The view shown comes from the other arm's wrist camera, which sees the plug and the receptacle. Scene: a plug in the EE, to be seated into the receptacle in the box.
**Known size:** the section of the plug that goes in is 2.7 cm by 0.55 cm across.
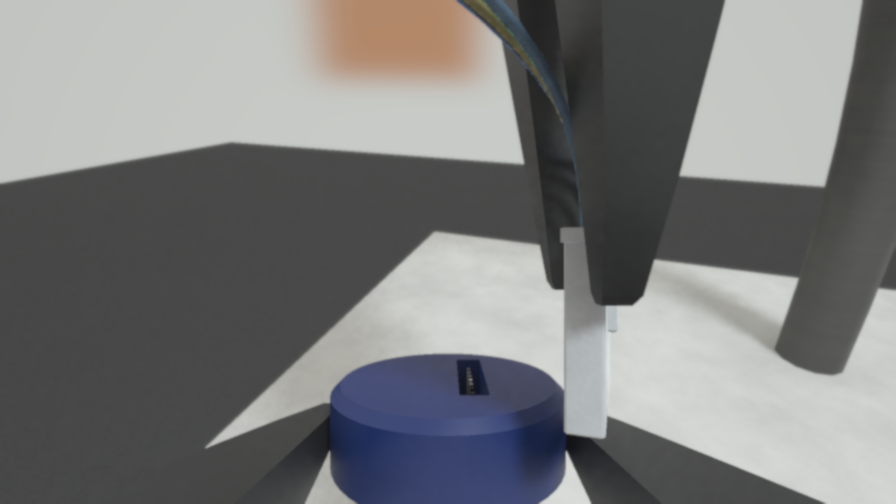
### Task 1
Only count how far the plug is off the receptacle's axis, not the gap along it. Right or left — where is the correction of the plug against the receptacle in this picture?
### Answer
Left
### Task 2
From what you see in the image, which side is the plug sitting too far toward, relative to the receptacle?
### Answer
The right
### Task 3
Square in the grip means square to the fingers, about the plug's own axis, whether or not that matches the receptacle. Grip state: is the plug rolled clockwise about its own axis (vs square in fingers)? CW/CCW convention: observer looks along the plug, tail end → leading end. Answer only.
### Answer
Yes
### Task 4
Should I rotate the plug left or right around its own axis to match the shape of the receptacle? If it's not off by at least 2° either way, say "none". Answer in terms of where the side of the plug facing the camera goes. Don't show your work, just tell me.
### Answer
Right
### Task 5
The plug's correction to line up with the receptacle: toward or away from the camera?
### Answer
Away
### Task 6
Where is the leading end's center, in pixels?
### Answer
(590, 404)
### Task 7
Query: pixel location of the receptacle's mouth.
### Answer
(470, 374)
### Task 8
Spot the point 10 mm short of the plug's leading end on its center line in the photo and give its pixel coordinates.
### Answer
(590, 344)
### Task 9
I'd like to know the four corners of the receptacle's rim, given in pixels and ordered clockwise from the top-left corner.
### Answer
(456, 359), (479, 359), (490, 395), (459, 395)
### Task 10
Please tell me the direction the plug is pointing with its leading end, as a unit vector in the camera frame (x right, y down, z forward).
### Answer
[0.00, 1.00, 0.00]
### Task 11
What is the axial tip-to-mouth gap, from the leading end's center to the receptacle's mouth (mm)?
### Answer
2 mm
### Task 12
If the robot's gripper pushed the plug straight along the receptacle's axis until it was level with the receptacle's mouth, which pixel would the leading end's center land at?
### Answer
(590, 416)
